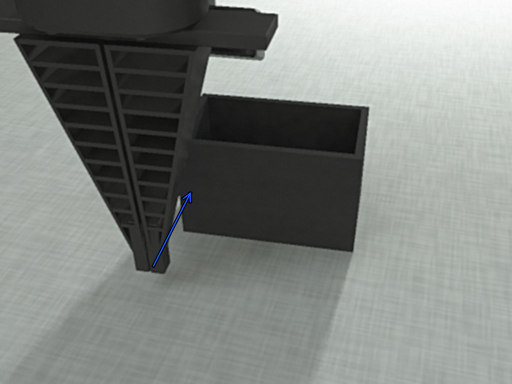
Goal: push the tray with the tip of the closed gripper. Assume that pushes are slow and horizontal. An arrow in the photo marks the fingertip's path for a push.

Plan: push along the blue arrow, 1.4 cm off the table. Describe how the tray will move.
It slides, and turns clockwise by about 20° (seen from above).
